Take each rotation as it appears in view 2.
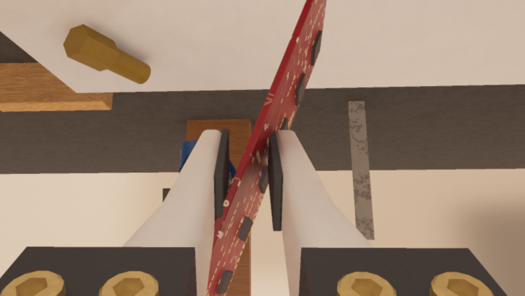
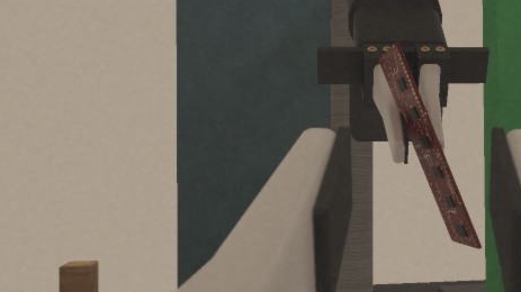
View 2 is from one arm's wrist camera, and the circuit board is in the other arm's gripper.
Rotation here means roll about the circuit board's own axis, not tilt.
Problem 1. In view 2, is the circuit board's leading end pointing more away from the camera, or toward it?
toward
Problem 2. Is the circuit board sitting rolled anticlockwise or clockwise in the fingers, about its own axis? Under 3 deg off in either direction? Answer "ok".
anticlockwise
